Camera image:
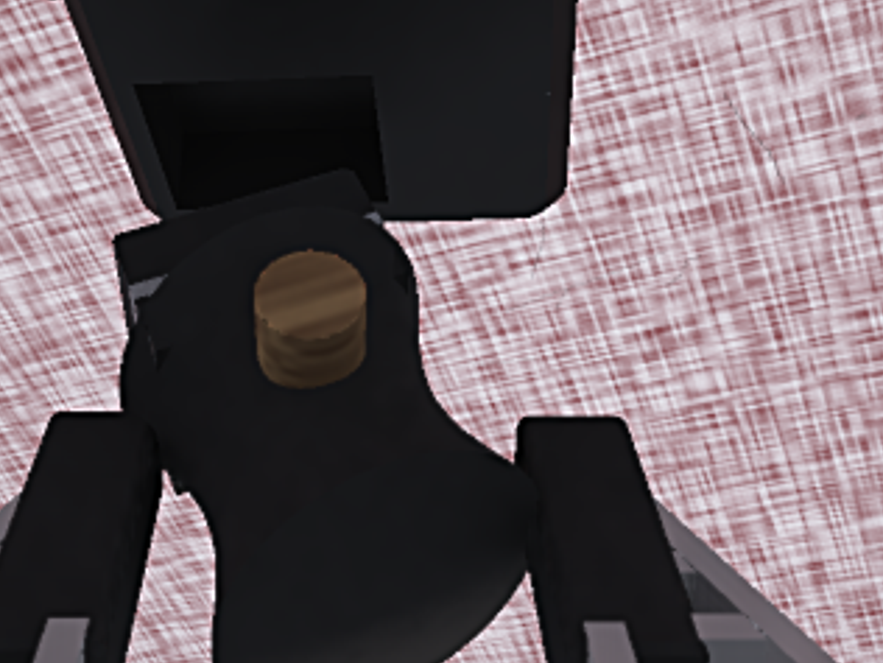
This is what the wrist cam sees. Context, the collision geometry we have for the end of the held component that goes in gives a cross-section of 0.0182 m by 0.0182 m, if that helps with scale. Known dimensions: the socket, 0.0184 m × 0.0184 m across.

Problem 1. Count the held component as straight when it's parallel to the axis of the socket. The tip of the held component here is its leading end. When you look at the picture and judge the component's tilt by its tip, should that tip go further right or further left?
The tip should go further right.
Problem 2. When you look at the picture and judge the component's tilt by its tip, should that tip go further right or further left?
The tip should go further right.
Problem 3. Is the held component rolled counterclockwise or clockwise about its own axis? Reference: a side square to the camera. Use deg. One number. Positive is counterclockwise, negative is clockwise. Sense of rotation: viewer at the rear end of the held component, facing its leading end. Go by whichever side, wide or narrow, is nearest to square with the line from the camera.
-12
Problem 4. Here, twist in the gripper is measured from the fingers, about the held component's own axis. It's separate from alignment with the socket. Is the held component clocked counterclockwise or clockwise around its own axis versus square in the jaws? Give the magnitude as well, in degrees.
0 deg
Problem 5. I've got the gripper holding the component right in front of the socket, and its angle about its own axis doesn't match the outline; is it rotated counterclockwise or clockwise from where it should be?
It's rotated 7° clockwise from where it should be.
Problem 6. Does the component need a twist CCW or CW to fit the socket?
It needs a 7° twist CCW.
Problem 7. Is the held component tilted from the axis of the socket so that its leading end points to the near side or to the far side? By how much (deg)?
12 deg to the far side
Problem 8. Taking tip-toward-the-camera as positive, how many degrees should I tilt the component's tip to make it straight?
12 degrees
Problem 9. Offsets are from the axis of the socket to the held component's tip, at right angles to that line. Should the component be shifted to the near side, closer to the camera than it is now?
No
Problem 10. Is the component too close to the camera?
Yes.
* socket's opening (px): [267, 147]
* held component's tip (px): [237, 276]
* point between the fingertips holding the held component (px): [338, 454]
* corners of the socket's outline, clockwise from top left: [132, 84], [372, 74], [388, 202], [176, 209]
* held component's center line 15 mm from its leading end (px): [307, 432]
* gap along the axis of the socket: 12.8 mm
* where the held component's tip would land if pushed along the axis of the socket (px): [246, 136]
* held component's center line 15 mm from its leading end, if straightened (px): [225, 462]
